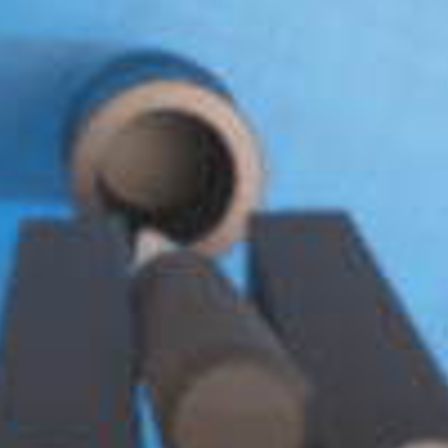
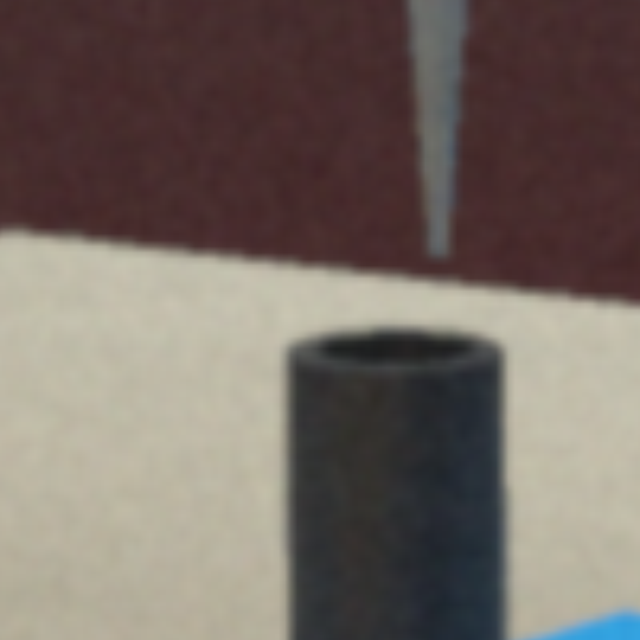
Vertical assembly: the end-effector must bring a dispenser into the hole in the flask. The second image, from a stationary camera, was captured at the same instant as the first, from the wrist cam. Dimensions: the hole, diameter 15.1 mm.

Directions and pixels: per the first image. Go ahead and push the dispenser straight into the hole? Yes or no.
No. Move the dispenser 5.1 mm up in the image. Then slide it straight in.
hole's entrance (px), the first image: (167, 178)
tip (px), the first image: (147, 238)
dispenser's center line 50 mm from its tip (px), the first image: (190, 328)
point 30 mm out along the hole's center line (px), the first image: (180, 210)
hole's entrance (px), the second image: (395, 348)
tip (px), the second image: (438, 254)
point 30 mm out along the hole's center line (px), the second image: (391, 32)
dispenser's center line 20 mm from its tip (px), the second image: (437, 41)
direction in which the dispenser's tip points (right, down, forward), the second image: [0.01, 1.00, 0.07]
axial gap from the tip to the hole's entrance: 9.7 mm
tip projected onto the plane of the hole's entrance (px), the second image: (439, 356)
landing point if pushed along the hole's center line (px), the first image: (145, 226)
